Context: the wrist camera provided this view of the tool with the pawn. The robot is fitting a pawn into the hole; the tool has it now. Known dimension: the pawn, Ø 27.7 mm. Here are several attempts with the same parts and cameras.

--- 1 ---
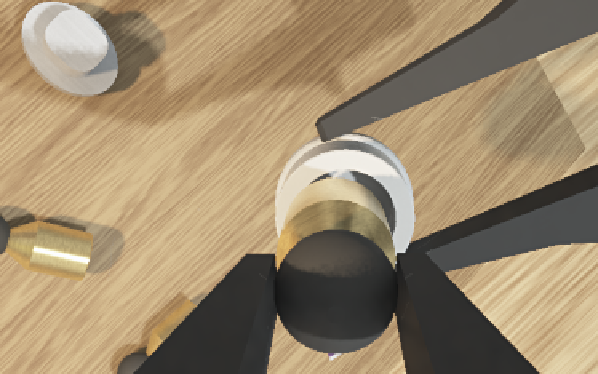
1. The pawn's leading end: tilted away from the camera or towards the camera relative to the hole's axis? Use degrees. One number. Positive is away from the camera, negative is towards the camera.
2

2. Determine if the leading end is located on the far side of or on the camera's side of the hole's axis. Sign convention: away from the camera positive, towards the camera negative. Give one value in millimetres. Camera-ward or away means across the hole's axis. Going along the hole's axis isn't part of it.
0.9

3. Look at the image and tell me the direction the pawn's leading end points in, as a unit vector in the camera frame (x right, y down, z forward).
[-0.01, -0.35, 0.94]

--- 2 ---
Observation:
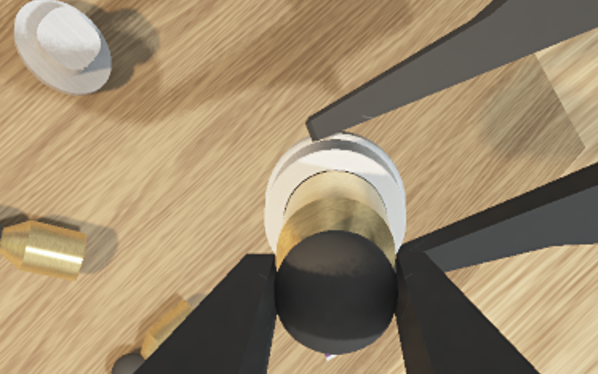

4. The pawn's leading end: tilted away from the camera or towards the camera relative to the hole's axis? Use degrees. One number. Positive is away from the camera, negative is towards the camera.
0

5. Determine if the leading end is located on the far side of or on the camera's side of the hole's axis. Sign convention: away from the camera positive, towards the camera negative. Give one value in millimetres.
-0.2

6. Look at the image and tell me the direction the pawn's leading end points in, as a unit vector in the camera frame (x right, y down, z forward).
[-0.01, -0.39, 0.92]

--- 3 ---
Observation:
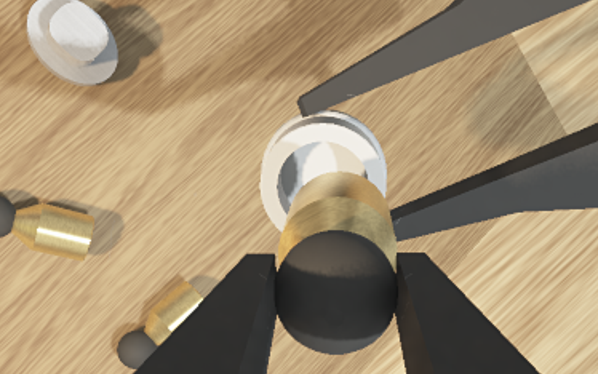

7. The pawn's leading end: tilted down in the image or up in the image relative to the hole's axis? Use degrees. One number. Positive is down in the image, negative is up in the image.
0

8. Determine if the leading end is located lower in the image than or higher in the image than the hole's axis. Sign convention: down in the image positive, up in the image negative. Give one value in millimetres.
3.0

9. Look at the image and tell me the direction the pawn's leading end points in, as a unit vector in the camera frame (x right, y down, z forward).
[0.01, -0.39, 0.92]

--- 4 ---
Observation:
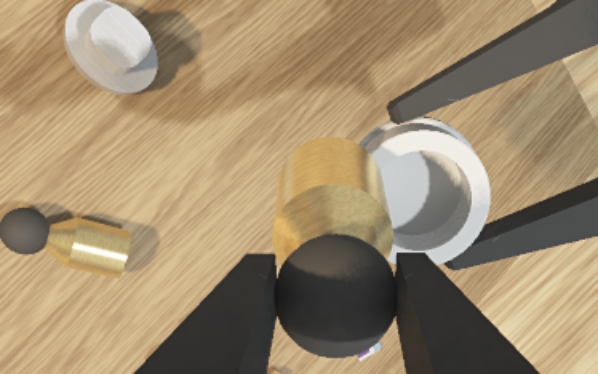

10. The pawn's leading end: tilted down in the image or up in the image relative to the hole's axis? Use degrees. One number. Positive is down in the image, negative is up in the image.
-13

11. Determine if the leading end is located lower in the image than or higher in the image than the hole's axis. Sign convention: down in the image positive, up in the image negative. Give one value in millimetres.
-5.8

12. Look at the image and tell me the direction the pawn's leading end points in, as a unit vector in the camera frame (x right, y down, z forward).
[-0.04, -0.57, 0.82]

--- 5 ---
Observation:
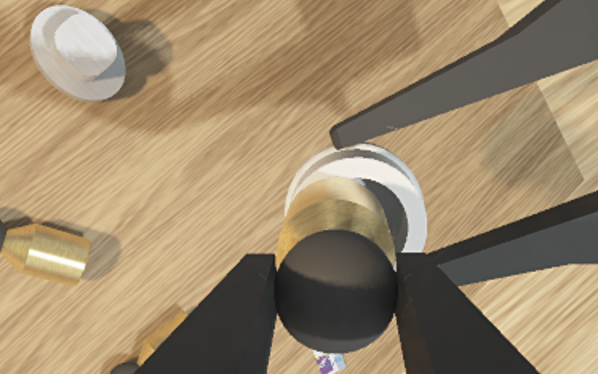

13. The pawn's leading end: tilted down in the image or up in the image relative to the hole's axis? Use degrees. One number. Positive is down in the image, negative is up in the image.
0

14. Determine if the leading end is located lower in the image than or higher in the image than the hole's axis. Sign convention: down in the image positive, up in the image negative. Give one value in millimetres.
-0.6

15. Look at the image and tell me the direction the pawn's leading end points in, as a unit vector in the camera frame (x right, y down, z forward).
[-0.01, -0.35, 0.94]

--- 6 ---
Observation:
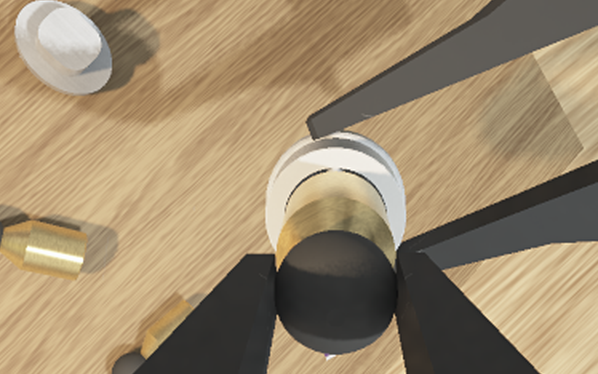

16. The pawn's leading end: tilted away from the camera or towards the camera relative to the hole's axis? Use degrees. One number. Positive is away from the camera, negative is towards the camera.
0

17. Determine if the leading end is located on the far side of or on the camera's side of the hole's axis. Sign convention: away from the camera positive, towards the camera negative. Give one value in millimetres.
0.0

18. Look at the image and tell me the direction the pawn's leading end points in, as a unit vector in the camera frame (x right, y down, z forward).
[-0.01, -0.39, 0.92]

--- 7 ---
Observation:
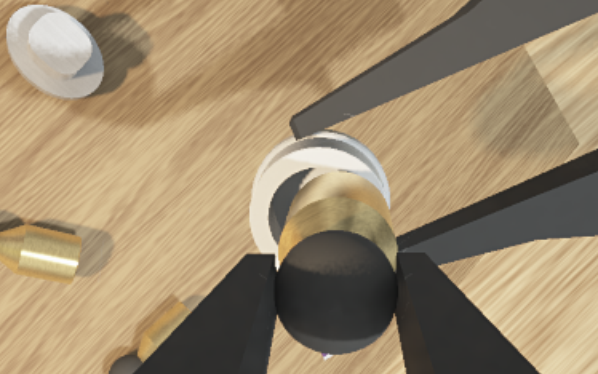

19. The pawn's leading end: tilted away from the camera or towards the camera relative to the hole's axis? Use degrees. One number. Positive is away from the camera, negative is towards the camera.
0

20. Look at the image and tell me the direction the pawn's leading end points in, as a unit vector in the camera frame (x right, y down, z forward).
[0.01, -0.39, 0.92]

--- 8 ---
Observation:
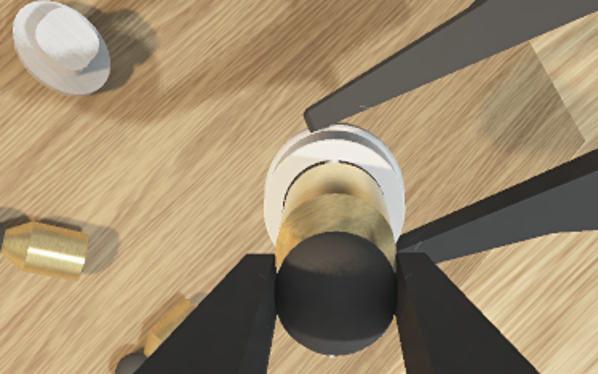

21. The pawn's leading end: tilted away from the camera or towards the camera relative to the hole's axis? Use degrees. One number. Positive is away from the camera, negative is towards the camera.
-3

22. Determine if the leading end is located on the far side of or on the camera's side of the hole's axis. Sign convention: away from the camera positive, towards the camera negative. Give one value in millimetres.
-0.2

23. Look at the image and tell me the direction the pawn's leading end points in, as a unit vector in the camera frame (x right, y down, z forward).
[-0.01, -0.43, 0.90]
